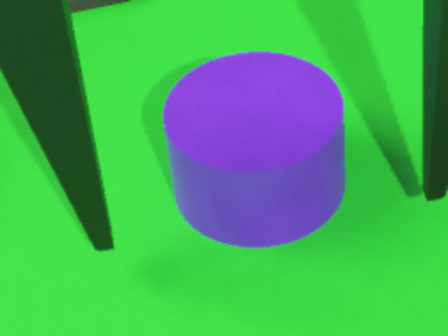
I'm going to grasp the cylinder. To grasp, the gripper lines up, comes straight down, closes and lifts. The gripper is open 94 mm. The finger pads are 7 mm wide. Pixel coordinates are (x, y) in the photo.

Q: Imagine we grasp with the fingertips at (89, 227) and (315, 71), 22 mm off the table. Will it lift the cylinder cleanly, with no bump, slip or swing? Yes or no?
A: Yes
